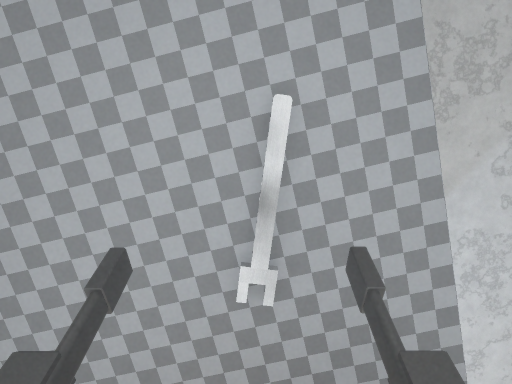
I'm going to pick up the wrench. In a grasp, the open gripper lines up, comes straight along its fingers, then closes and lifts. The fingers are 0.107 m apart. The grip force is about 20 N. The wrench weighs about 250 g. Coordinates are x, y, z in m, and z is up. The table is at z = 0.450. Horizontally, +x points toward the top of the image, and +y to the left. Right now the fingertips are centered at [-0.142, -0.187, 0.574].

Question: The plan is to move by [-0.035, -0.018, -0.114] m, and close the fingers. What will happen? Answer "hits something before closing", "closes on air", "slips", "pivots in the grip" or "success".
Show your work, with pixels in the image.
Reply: Open fingertips: [207, 242] and [325, 242]
Their height above the table: 0.010 m
Way in: clear.
The fingers overlap it by 0.002 m from their tips.
Width at the pads: 0.015 m
Once gripped, the pads press on it about 10° from head-on.
Weight: about 250 g
Center of mass: [266, 215]
The pads can hold that.
Answer: success

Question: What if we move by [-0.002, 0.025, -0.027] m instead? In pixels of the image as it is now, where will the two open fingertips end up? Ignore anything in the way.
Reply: [107, 243] and [289, 242]

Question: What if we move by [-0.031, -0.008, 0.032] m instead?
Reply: [121, 366] and [387, 365]

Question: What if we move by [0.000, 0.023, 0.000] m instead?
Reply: [84, 259] and [300, 258]
